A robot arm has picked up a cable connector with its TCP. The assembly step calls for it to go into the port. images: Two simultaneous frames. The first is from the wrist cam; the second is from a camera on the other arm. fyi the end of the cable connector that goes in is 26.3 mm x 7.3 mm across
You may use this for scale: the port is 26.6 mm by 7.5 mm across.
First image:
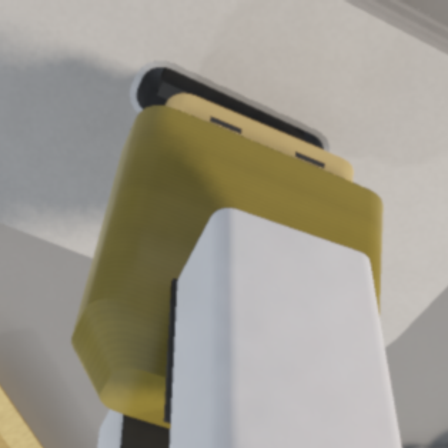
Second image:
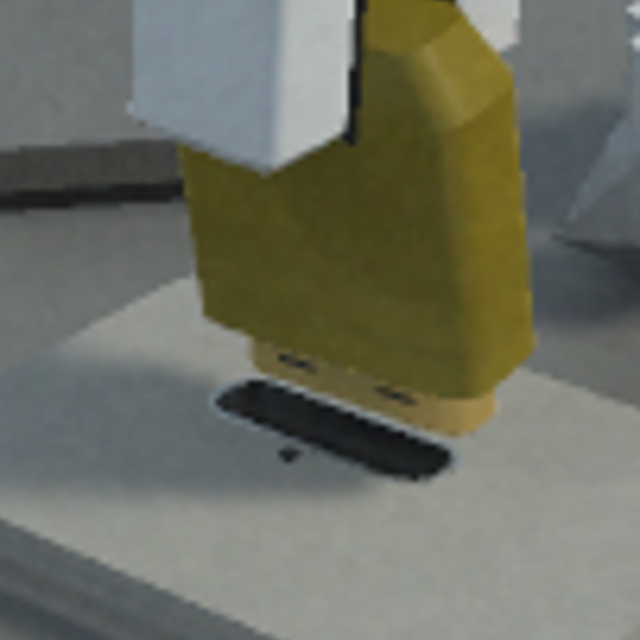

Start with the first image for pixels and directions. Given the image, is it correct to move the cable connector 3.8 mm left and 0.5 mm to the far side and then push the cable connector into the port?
Not yet. Swing the cable connector's tail end 3.1° right and 7.7° to the near side, pivoting on its tip. Twist it 2.0° clockwise, as seen from its tail end. Then make that move, and push it straight in.
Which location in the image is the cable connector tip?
(259, 145)
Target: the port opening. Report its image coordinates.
(231, 124)
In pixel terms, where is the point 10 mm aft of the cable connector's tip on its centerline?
(250, 201)
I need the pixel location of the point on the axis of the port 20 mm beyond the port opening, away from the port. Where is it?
(222, 220)
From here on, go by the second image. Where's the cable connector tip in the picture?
(371, 385)
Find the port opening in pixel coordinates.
(332, 429)
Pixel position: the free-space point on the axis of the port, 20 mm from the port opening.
(330, 243)
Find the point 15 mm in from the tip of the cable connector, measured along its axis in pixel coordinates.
(356, 254)
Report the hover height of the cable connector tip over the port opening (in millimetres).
5.1
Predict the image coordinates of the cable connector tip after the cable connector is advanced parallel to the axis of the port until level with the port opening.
(372, 432)
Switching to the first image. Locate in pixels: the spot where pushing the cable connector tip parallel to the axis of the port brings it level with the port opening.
(260, 123)
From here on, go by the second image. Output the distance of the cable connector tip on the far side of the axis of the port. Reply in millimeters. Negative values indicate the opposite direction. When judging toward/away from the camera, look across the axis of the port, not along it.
-0.6
